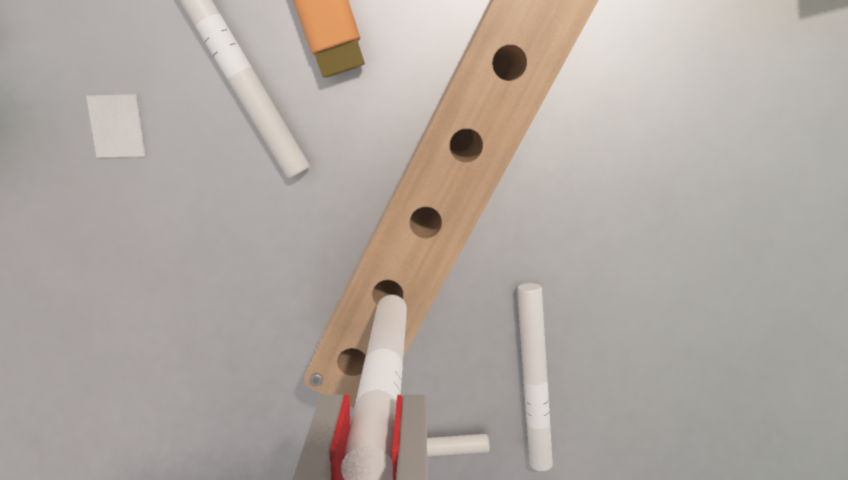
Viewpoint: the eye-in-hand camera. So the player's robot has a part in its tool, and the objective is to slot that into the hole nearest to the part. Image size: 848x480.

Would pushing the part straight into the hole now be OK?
No. Shift the part 2.7 mm left and 2.9 mm towards the camera. Then slide it straight in.
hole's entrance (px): [387, 294]
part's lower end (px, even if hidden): [392, 308]
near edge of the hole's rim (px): [390, 279]
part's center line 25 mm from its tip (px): [388, 333]
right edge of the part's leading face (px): [405, 310]
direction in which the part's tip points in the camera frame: [0.00, -0.25, 0.97]
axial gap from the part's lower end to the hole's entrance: 7.5 mm
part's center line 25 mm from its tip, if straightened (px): [388, 333]
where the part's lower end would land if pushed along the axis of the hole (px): [393, 301]
